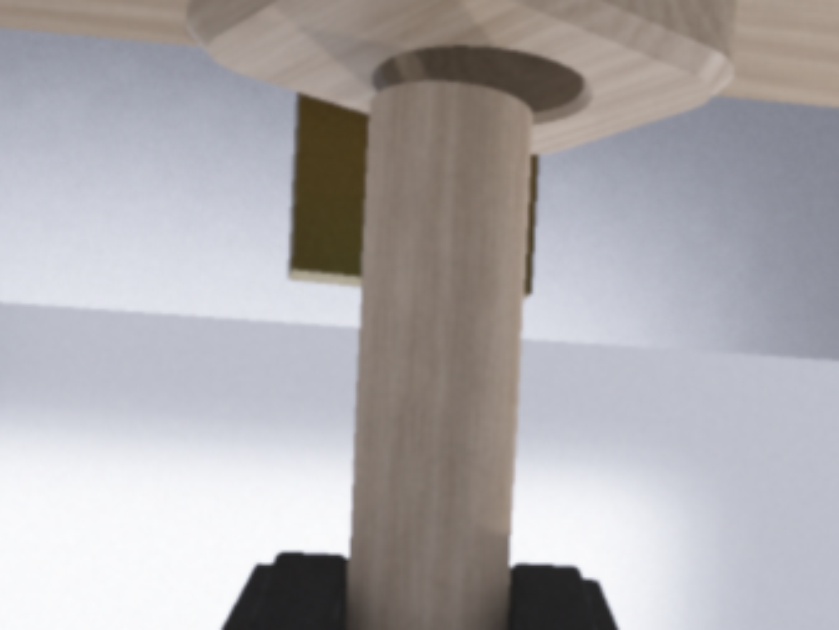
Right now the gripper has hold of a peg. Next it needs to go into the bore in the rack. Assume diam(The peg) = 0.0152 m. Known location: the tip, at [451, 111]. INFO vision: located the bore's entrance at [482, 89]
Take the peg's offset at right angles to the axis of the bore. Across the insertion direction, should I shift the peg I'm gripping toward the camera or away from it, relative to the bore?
I should shift it toward the camera.
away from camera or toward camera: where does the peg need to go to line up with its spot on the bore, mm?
toward camera, 1 mm
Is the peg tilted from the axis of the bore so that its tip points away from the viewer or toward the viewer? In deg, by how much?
0°
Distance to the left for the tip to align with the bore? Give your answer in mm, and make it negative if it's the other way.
-3
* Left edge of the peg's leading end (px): [370, 105]
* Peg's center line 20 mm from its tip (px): [441, 325]
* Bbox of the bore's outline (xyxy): [381, 49, 583, 123]
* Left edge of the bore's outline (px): [381, 81]
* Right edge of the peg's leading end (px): [532, 117]
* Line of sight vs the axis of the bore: 70°
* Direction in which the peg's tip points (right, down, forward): [0.05, -1.00, -0.01]
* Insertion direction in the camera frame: [0.05, -1.00, -0.01]
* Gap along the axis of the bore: 2 mm
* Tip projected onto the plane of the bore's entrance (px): [452, 91]
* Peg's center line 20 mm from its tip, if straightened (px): [441, 325]
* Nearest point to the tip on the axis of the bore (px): [482, 109]
